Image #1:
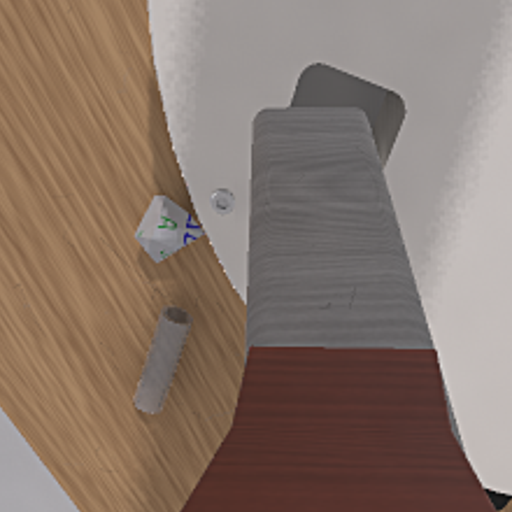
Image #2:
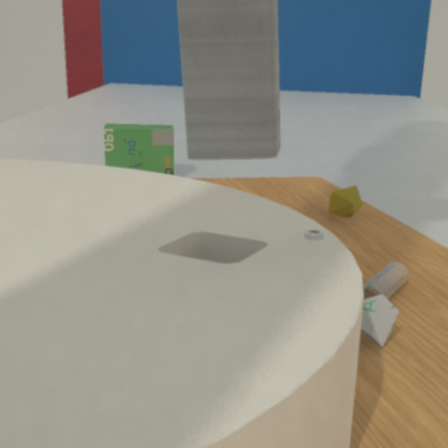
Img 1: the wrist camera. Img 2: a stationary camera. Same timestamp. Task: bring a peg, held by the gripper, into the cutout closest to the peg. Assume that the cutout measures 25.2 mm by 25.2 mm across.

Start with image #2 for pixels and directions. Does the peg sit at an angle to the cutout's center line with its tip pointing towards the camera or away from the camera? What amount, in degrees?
towards, 0.7 degrees
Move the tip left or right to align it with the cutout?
left
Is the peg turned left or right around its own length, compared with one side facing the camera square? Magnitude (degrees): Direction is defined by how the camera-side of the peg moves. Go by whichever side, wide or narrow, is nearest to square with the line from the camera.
left, 7.1 degrees
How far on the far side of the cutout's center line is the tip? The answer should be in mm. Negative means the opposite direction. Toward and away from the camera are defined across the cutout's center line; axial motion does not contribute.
-2.8
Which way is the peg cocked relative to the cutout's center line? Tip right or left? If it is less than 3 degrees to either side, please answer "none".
right
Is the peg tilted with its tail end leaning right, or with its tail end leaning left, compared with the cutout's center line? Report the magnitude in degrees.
left, 4.0 degrees
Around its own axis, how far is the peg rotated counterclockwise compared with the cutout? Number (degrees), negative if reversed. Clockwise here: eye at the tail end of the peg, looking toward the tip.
+19.7
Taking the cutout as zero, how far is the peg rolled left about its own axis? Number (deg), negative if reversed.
-19.7
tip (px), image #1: (311, 166)
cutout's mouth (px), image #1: (339, 133)
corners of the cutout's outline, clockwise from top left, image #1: (305, 56), (412, 98), (370, 202), (270, 166)
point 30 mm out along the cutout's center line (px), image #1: (339, 182)
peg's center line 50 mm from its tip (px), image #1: (324, 281)
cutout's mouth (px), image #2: (214, 246)
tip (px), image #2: (235, 152)
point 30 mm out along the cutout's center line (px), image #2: (215, 138)
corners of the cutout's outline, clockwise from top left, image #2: (151, 250), (197, 230), (272, 242), (234, 265)
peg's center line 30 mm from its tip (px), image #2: (230, 31)
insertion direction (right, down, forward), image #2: [-0.04, 0.93, 0.37]
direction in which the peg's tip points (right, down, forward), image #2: [0.03, 0.93, 0.36]
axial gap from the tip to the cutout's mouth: 27.0 mm
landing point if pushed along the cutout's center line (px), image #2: (233, 249)
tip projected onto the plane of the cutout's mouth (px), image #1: (314, 124)
